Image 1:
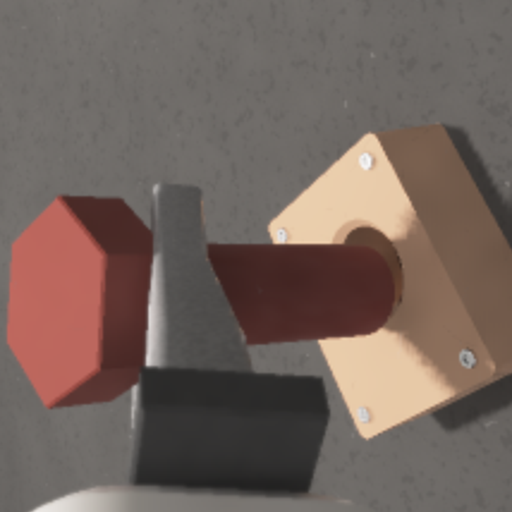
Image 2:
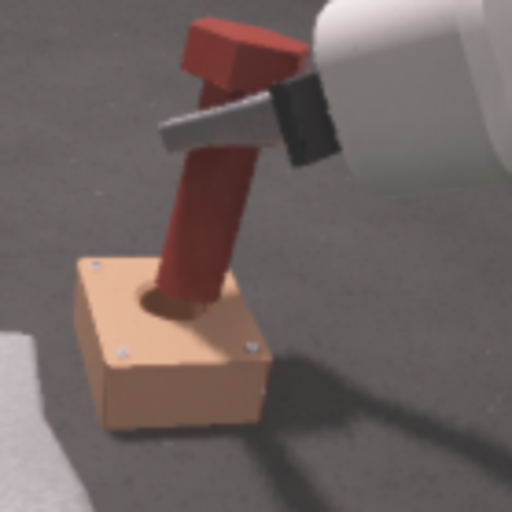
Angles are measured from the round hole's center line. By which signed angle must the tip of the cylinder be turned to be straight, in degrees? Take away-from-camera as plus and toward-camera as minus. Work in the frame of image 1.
-7°

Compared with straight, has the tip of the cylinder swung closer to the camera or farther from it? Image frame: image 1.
farther

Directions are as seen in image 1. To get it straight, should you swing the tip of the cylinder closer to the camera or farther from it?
closer

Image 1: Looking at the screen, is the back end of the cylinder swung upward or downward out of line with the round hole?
upward

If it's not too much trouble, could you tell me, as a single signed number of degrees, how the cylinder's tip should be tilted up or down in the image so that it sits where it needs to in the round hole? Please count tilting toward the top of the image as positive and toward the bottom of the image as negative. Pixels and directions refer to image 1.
+9°

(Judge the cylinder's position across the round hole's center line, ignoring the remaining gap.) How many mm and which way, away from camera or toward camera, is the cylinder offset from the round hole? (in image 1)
4.0 mm toward the camera.

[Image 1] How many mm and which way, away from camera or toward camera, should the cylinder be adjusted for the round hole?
4.0 mm away from the camera.

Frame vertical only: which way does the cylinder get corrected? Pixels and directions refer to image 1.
Toward the top
